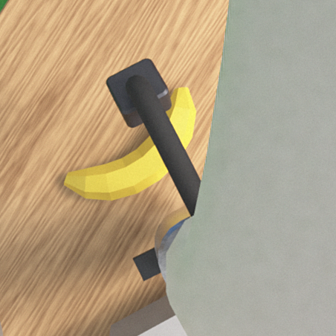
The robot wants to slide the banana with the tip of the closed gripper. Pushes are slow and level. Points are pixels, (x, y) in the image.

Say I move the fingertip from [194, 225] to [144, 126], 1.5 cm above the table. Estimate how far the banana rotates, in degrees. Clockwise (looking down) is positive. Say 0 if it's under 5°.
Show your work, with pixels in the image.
In the image, it goes mostly up.
The center of mass is at [142, 157].
The push's line passes right of the center of mass.
Pushing up, right of the center of mass, turns it counterclockwise.
Answer: -36
